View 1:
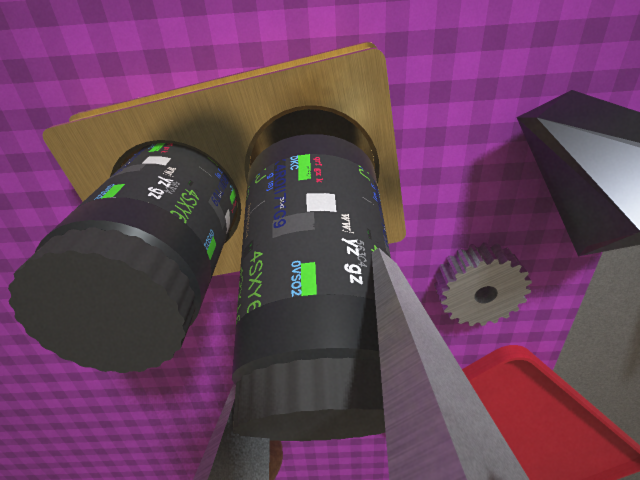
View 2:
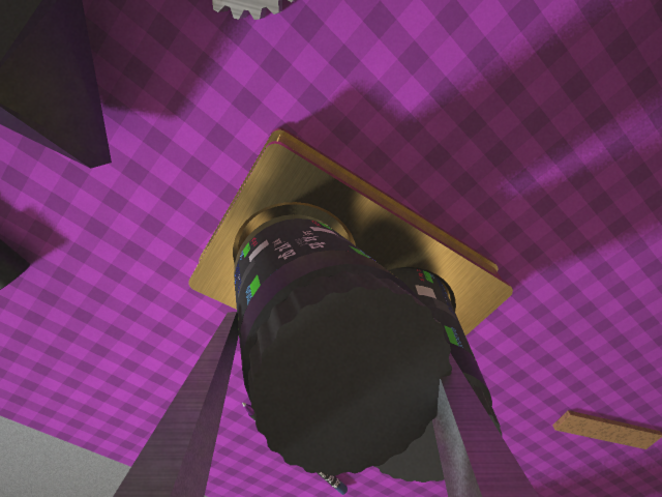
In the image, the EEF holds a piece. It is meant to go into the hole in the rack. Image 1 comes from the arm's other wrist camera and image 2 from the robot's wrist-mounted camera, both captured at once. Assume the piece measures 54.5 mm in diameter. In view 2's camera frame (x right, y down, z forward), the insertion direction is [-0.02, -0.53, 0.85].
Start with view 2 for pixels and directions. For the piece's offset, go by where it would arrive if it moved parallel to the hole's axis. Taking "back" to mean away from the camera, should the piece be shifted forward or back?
forward
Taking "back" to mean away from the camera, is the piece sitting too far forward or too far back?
too far back
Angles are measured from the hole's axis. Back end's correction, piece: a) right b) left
b
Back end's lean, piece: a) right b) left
a
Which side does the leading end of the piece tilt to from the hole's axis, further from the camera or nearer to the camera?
Further
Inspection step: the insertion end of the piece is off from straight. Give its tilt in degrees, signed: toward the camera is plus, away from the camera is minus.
-19°
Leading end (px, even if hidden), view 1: [311, 181]
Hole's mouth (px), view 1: [312, 174]
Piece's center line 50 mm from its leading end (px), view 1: [317, 283]
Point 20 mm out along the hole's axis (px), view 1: [311, 194]
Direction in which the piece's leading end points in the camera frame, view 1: [-0.05, -0.82, 0.57]
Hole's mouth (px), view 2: [295, 258]
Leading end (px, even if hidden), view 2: [292, 270]
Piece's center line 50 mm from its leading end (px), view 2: [315, 311]
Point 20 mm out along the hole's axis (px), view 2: [292, 282]
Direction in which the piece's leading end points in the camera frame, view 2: [-0.26, -0.24, 0.94]
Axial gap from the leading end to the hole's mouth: 9.6 mm
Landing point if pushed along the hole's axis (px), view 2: [293, 259]
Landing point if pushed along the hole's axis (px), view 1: [312, 172]
